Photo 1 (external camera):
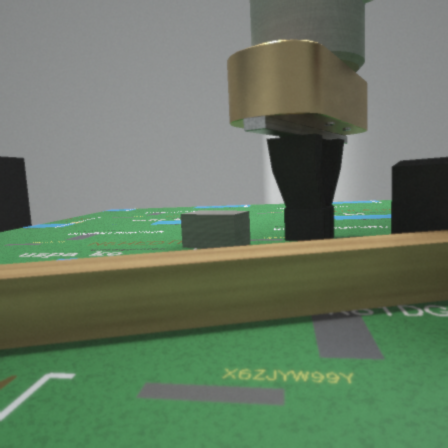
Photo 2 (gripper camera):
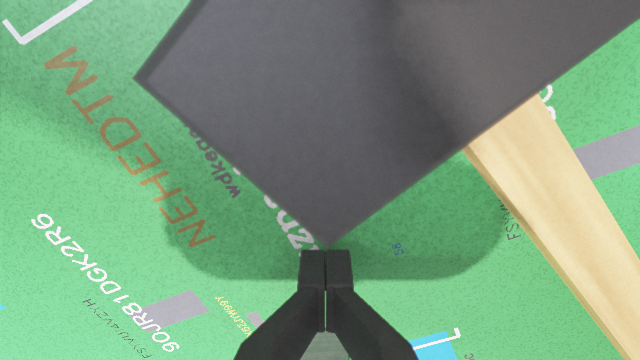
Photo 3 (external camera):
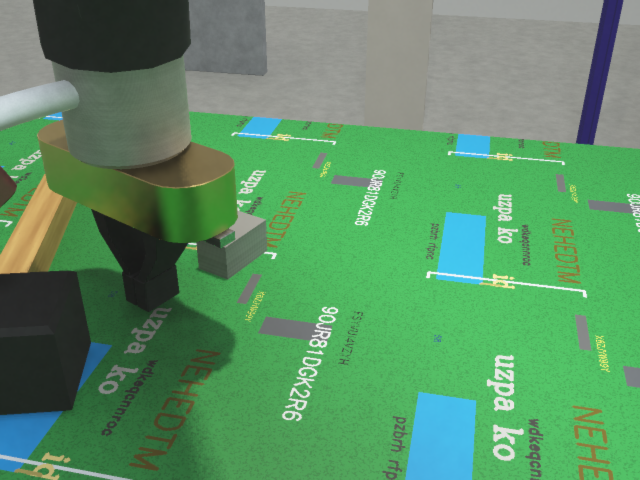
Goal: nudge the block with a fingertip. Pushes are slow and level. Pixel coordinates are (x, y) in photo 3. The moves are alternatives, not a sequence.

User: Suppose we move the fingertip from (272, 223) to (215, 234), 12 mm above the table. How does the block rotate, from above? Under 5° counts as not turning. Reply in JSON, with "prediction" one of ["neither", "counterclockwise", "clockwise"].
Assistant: {"prediction": "counterclockwise"}

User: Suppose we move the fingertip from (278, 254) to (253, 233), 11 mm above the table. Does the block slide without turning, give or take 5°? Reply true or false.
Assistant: false

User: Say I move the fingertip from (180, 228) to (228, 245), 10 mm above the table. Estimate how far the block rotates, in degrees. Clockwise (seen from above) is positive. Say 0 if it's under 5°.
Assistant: 0

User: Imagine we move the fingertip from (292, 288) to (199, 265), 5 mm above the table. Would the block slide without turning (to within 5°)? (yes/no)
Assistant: no

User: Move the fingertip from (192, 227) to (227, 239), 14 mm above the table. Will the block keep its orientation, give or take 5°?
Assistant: Yes
